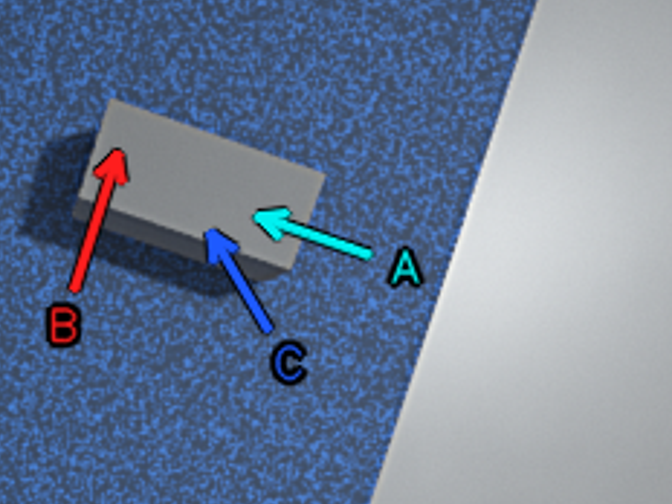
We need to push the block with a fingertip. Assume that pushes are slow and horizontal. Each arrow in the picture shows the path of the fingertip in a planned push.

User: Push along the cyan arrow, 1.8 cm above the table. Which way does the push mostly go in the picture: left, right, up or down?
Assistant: left

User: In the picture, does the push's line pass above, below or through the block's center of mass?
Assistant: Through it

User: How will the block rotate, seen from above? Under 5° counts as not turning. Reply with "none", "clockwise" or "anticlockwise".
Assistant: none
